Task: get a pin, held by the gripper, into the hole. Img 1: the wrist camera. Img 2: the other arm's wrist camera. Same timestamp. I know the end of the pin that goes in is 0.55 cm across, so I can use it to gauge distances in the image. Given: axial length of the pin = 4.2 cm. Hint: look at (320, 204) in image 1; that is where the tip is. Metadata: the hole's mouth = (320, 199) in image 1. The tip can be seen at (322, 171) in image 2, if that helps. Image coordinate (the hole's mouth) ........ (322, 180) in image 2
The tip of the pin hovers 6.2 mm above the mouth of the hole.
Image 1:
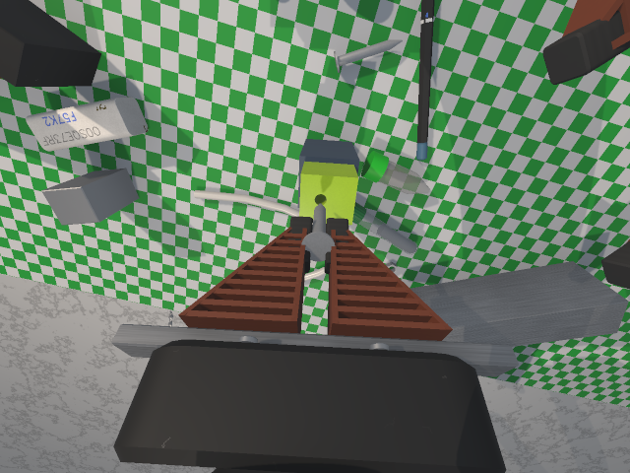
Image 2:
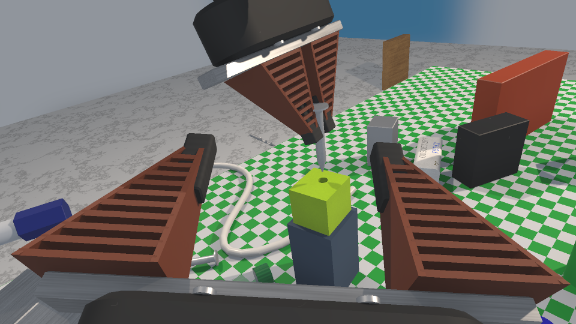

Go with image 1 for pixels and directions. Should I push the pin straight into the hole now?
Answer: Yes. It's lined up and straight, so slide it straight in.
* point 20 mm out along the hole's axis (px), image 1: (319, 216)
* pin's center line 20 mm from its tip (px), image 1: (319, 221)
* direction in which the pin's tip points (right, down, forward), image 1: [0.04, -0.48, 0.88]
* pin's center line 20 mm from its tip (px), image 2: (320, 141)
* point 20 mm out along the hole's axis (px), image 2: (320, 151)
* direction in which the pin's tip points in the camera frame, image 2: [0.12, 0.87, 0.48]
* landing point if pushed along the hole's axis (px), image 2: (323, 180)
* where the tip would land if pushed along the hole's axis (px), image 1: (320, 199)

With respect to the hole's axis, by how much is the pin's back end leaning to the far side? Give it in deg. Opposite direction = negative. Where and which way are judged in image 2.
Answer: 0

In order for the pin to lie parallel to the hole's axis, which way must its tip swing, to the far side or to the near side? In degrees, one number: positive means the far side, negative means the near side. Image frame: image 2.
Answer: 0

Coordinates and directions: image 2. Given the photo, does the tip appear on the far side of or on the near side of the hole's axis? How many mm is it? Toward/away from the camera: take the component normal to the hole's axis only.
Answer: 0 mm
